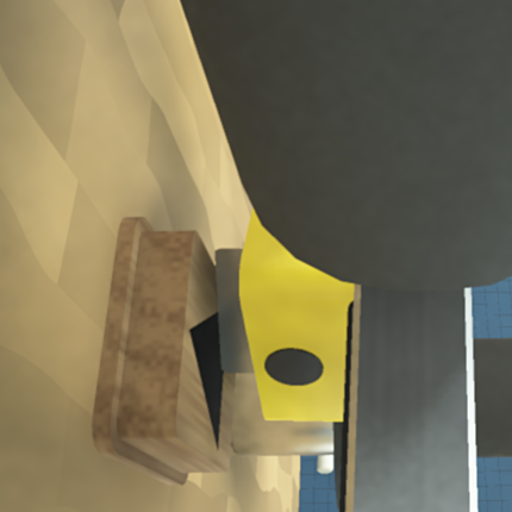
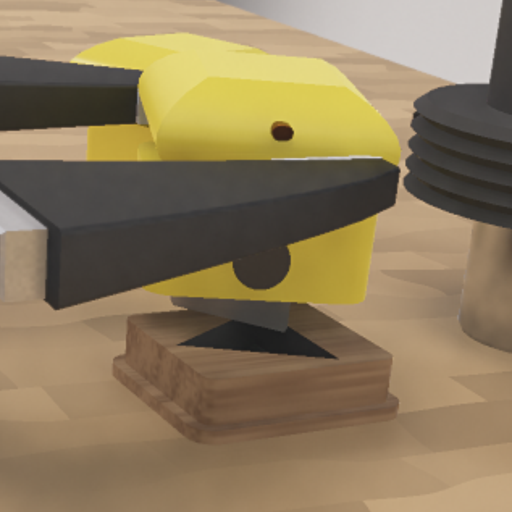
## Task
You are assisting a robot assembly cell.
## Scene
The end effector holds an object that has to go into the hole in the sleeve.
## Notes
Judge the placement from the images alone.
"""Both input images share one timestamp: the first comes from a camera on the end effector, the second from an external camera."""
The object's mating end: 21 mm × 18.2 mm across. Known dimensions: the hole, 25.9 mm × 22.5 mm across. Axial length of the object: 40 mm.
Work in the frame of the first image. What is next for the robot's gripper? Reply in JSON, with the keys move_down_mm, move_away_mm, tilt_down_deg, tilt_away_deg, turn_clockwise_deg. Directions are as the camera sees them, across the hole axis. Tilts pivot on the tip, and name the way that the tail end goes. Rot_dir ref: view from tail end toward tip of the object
{"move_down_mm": 9.9, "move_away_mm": -7.2, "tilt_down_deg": -2, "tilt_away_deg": 1, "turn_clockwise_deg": -21}
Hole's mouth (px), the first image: (213, 362)
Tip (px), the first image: (226, 301)
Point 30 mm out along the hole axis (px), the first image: (402, 360)
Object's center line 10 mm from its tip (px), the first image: (285, 303)
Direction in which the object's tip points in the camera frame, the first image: [-1.00, -0.02, -0.02]
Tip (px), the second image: (241, 308)
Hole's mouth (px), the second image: (258, 336)
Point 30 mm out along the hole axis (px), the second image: (276, 149)
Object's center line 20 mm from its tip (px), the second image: (254, 191)
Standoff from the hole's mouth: 0.5 mm
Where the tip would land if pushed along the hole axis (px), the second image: (241, 311)
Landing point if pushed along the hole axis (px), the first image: (223, 301)

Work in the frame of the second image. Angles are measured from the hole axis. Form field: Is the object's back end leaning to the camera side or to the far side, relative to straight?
The back end leans 2° to the camera side.

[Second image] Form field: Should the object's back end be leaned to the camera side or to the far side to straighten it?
The back end should be leaned 2° to the far side.
